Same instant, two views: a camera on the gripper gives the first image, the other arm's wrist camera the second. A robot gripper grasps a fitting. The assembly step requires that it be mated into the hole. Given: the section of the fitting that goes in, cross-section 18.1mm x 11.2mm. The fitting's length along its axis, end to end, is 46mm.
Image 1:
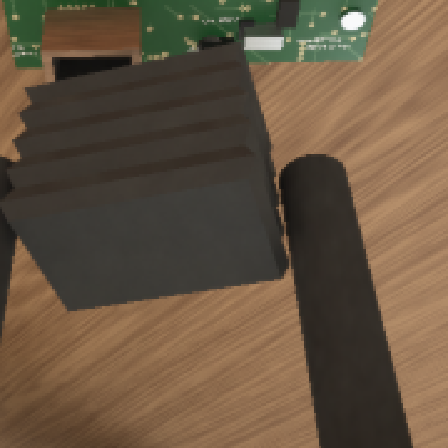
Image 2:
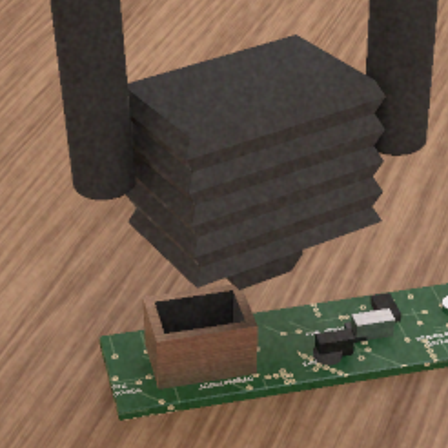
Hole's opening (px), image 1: [93, 73]
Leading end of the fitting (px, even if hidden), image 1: [153, 77]
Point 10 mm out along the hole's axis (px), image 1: [91, 106]
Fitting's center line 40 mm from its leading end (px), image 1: [150, 222]
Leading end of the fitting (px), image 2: [255, 272]
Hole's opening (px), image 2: [199, 311]
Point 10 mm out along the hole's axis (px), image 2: [199, 276]
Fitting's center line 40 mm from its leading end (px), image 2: [248, 110]
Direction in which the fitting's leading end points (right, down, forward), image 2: [0.07, 0.79, 0.60]
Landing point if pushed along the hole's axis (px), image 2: [255, 291]
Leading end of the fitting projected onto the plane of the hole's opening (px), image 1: [152, 60]
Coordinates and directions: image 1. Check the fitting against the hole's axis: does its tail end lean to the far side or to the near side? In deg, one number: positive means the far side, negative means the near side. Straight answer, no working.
-5.2
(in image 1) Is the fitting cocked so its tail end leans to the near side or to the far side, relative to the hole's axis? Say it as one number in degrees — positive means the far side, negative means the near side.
-5.2
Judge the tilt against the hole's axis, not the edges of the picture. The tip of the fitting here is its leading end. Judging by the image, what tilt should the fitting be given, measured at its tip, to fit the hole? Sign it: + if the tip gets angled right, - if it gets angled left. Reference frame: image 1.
-2.4°
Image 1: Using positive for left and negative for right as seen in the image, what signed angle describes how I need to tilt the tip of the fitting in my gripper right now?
2.4°
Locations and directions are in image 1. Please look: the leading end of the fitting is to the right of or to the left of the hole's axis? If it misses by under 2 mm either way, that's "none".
Right
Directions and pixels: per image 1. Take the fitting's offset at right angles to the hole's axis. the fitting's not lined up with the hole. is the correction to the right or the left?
to the left
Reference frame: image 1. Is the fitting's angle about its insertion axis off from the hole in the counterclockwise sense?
Yes.
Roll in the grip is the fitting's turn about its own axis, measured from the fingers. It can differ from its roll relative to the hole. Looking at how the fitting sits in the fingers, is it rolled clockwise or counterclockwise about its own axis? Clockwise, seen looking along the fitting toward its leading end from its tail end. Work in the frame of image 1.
Counterclockwise
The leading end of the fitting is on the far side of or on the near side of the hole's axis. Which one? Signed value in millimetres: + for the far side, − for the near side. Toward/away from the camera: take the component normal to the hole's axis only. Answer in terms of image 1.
-5
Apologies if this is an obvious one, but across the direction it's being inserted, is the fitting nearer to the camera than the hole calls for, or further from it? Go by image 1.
nearer
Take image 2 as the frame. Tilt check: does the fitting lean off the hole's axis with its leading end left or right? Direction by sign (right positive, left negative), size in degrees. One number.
+3.4
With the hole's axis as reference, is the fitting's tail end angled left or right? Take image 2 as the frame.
Left
